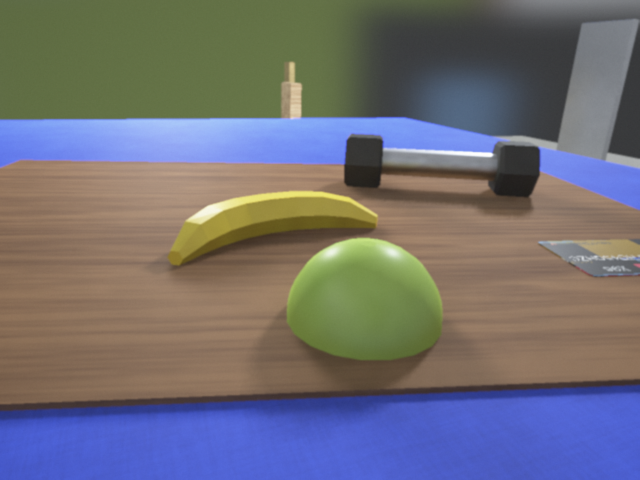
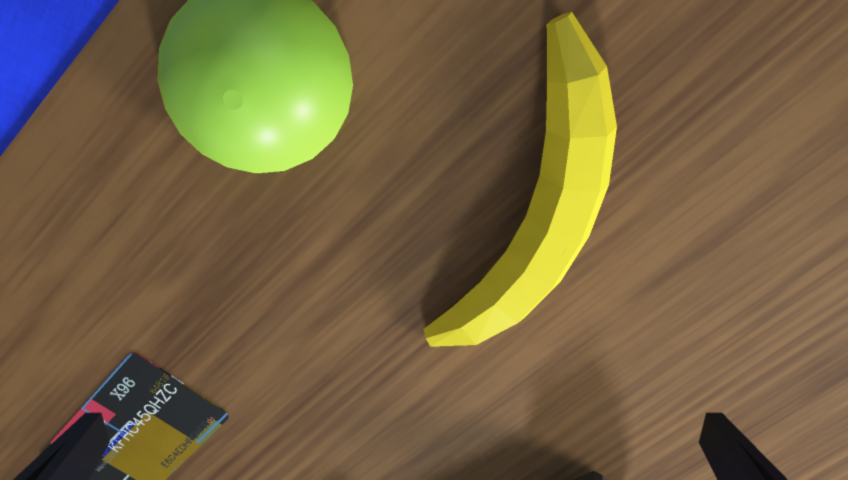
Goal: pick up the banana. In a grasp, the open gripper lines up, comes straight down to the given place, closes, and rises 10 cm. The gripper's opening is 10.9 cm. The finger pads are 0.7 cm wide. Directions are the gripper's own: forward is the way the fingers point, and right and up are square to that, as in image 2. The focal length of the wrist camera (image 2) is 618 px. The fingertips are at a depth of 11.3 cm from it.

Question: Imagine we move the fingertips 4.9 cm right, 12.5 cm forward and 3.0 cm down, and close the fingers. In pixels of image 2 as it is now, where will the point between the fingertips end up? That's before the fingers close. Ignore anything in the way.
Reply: (541, 259)

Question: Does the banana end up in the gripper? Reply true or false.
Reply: false
